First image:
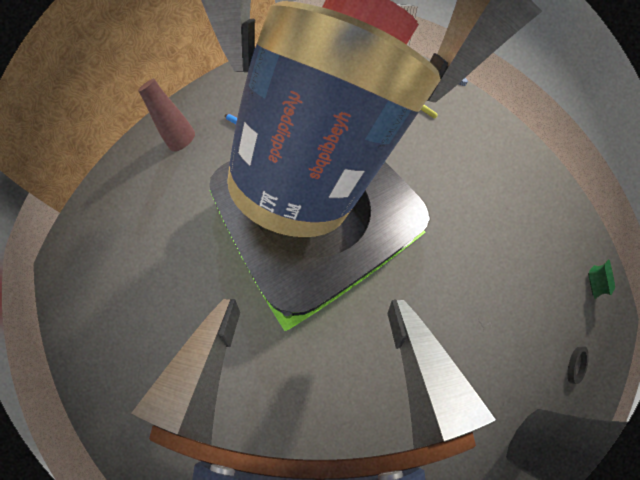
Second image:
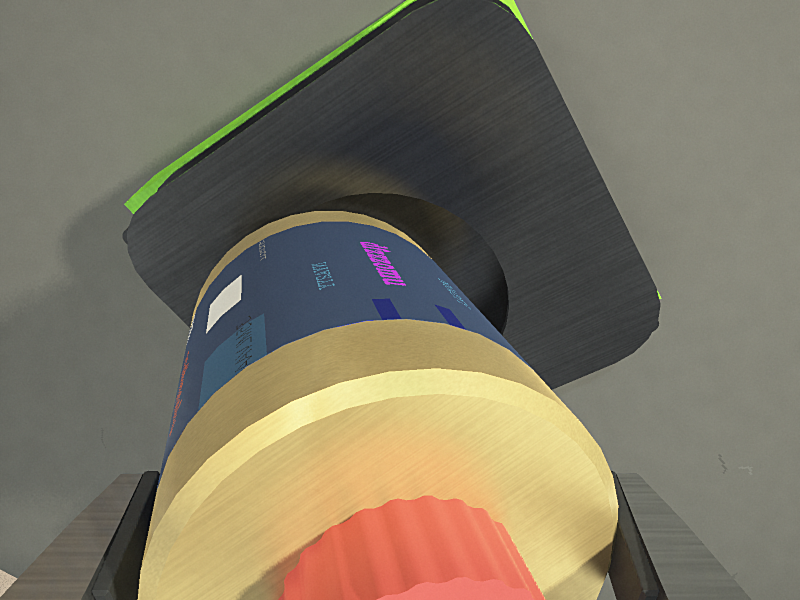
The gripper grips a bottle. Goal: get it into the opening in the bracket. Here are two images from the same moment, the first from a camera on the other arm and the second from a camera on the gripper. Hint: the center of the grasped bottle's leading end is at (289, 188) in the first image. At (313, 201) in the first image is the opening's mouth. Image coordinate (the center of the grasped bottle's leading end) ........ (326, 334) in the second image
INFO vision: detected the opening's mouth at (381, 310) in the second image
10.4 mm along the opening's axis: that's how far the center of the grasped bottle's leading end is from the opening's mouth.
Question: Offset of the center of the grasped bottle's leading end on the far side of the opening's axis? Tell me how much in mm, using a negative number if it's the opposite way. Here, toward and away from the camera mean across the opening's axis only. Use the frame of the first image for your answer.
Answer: -0.6
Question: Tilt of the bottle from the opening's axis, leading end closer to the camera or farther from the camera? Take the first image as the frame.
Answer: Closer
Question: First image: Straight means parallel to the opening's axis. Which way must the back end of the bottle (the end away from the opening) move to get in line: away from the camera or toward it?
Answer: Toward it
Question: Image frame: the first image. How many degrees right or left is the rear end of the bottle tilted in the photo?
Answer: 15° right.
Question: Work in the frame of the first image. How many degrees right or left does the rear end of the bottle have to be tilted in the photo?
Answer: 15° left.
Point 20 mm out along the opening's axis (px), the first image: (317, 176)
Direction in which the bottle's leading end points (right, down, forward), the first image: [-0.37, 0.57, 0.74]
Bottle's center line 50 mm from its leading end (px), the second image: (363, 460)
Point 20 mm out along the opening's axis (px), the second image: (376, 360)
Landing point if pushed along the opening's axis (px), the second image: (332, 309)
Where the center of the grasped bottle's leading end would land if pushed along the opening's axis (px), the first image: (289, 200)
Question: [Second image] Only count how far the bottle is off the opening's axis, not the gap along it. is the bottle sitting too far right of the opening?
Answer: no
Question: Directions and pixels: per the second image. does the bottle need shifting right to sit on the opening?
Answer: yes
